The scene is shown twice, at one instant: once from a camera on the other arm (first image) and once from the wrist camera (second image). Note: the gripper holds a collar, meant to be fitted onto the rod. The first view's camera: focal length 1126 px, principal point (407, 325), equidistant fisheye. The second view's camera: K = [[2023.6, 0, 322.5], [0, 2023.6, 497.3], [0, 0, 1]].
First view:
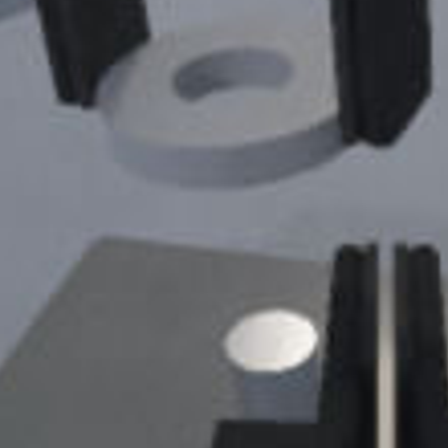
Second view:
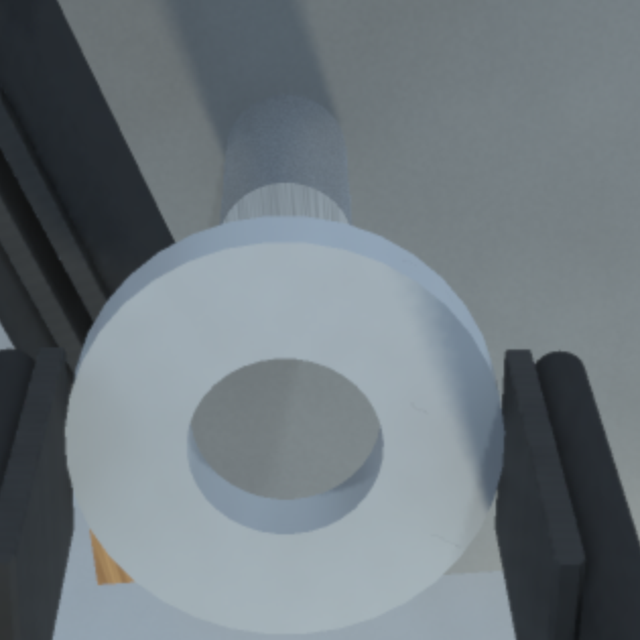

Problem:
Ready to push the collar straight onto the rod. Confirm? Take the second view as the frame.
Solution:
Yes. It's lined up and straight, so push it straight on.

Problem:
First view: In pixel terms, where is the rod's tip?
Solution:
(270, 340)

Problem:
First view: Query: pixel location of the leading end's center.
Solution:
(237, 116)

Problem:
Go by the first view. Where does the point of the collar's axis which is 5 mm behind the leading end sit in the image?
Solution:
(234, 86)

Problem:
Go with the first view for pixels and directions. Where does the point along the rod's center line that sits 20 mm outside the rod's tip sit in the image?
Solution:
(256, 247)

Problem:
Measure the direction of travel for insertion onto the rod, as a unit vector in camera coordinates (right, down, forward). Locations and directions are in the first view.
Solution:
[0.04, 0.76, 0.65]

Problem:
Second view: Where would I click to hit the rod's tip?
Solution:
(286, 247)

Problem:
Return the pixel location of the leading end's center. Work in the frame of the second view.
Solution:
(285, 415)

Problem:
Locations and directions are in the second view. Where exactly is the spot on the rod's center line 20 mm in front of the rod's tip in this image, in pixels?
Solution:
(285, 315)

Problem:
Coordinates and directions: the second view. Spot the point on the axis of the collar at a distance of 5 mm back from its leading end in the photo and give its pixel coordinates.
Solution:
(285, 439)

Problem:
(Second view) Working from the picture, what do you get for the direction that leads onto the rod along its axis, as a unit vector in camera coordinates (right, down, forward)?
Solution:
[-0.02, -0.47, 0.88]

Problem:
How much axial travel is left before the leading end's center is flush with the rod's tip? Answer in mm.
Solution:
44.4 mm

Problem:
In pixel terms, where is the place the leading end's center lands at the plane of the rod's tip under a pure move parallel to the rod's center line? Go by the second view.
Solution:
(286, 247)

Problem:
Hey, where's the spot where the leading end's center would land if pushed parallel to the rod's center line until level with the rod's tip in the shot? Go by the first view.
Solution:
(270, 340)
